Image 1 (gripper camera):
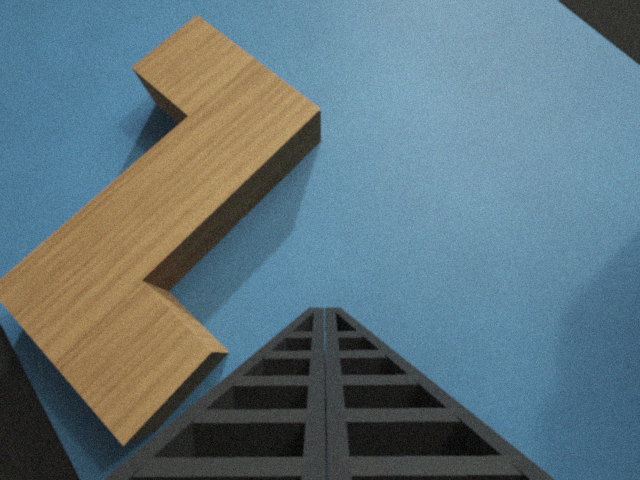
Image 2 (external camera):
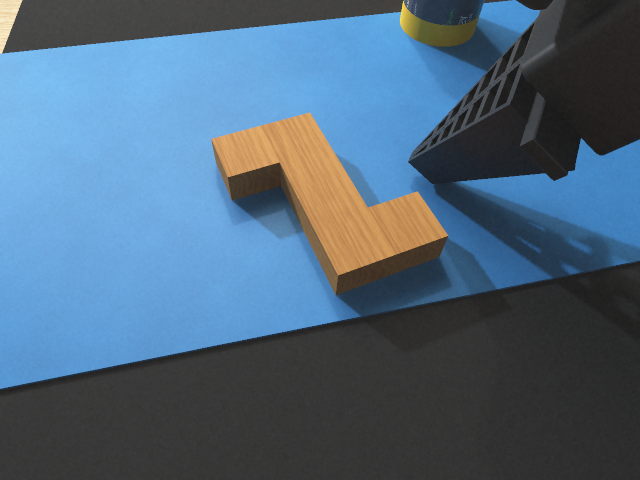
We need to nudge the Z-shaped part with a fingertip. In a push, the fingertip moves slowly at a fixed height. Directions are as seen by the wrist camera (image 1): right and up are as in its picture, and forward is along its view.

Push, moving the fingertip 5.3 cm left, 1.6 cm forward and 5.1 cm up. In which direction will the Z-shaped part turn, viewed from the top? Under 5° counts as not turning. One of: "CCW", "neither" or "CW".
CCW
